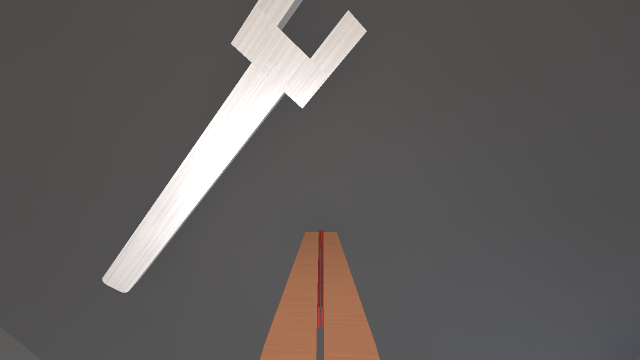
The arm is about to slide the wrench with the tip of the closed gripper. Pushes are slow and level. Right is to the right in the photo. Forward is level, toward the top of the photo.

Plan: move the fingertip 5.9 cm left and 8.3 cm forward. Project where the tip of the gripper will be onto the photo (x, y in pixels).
(129, 18)

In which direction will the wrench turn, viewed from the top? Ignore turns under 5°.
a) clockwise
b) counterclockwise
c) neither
b
